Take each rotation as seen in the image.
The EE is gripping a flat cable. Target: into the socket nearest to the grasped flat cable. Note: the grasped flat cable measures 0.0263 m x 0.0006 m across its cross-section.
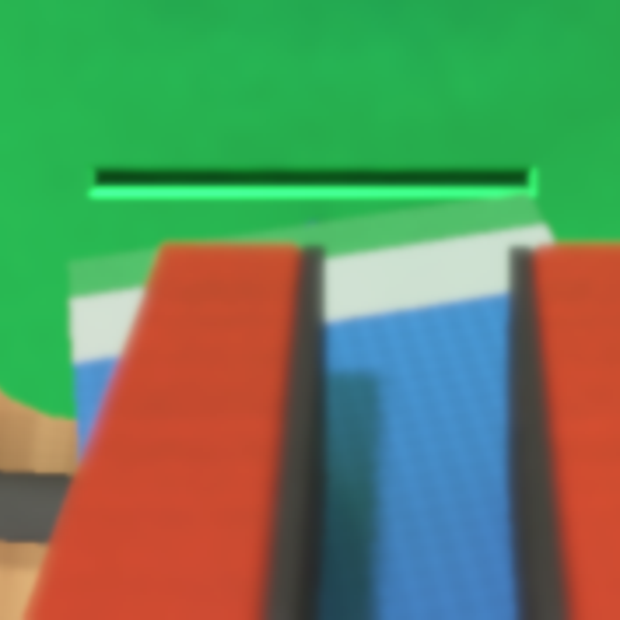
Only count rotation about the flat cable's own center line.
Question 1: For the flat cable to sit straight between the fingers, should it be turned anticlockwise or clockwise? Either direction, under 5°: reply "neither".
neither
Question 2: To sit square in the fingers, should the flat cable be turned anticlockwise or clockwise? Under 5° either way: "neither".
neither
